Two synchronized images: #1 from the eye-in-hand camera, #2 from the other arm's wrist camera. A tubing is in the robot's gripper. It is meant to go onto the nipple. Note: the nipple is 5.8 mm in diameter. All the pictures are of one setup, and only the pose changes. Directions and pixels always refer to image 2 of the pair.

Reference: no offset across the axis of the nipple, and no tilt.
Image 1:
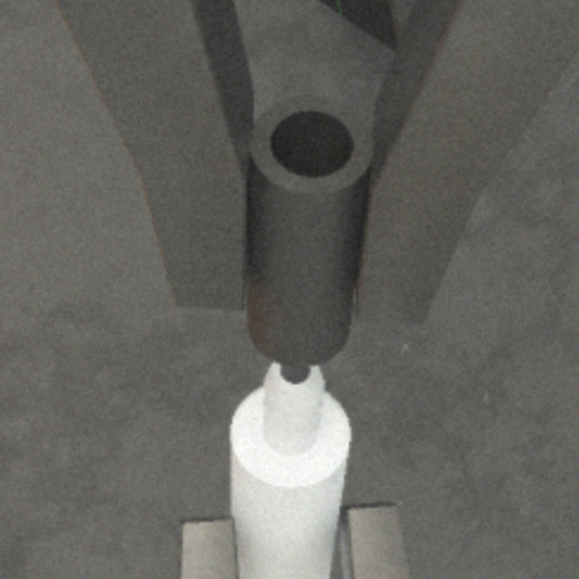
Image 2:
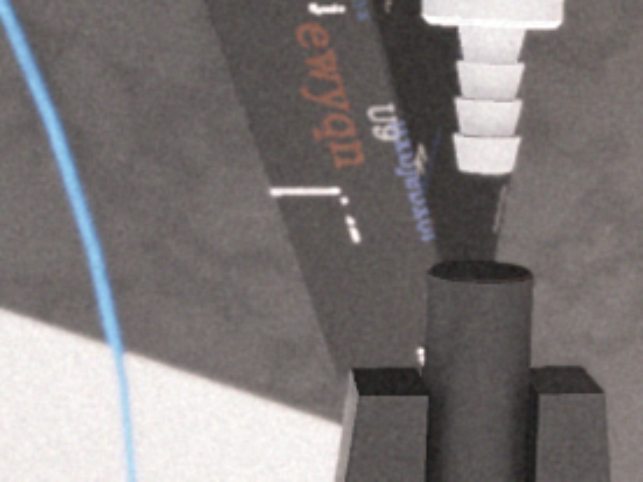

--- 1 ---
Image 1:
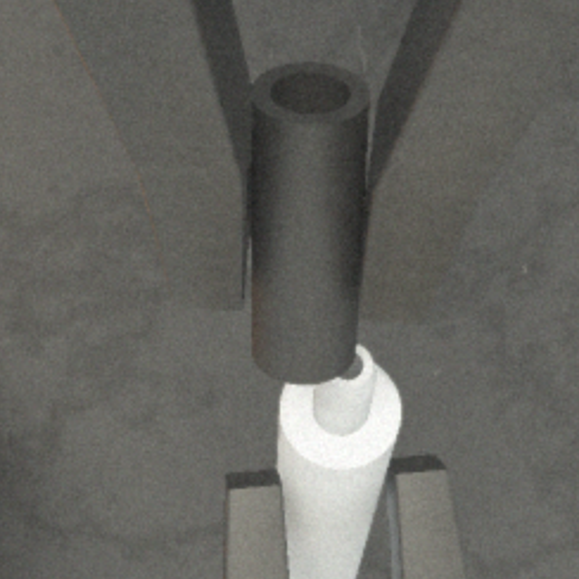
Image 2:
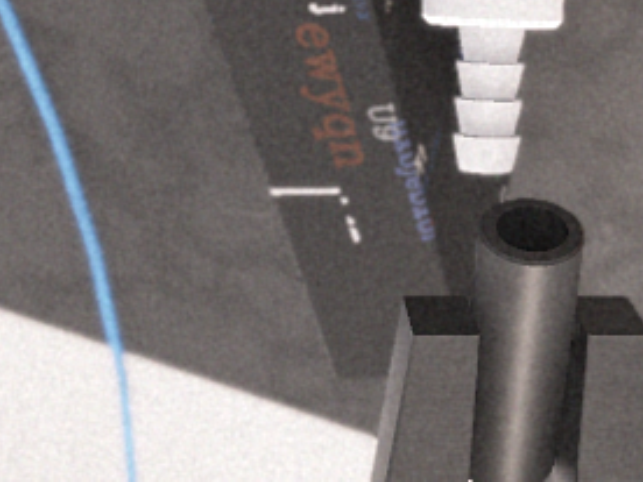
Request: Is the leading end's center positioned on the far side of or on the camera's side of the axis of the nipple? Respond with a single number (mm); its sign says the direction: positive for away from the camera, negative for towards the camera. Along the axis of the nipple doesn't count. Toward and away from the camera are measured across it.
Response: -0.1
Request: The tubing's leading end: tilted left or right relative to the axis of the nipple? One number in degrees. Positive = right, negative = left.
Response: 3
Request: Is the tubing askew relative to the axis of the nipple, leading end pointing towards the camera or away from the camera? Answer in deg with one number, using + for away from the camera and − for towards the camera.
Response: -29
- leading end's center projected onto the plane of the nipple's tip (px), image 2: (534, 172)
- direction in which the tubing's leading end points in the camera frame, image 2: [0.10, -0.89, -0.44]
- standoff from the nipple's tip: 4.8 mm

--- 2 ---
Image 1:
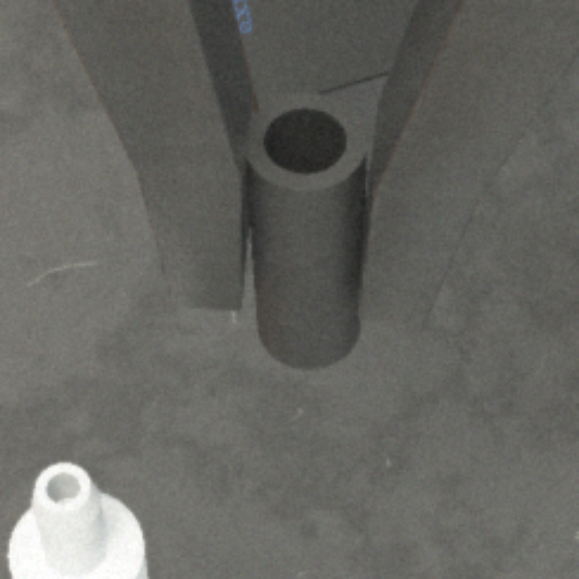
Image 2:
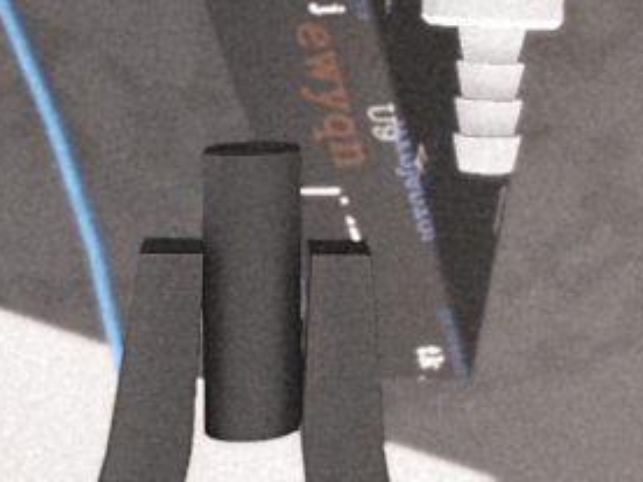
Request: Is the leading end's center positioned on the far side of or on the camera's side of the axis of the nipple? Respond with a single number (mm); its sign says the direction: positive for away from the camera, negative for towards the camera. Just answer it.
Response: 15.3
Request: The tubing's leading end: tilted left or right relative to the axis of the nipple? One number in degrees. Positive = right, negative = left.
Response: -3
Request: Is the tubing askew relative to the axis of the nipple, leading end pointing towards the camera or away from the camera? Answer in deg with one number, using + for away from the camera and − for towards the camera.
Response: 0
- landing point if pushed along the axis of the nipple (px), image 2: (251, 142)
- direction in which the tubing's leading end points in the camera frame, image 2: [-0.01, -1.00, 0.03]
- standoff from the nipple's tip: 0.4 mm

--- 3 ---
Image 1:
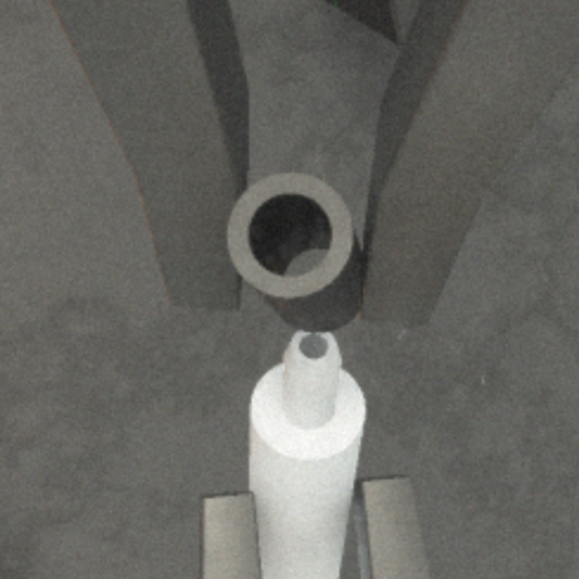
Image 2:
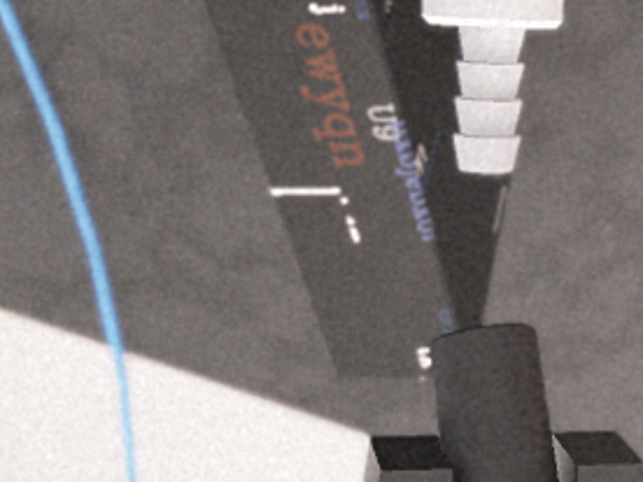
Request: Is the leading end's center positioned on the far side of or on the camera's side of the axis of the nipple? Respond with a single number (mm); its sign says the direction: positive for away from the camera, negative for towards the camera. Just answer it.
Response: -1.2
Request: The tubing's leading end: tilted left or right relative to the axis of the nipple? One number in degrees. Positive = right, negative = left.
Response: -10
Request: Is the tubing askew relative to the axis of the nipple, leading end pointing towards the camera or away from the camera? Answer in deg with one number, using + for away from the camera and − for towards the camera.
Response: 24
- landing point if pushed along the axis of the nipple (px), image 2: (489, 171)
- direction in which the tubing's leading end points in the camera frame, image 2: [-0.15, -0.89, 0.43]
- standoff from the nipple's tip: 13.6 mm
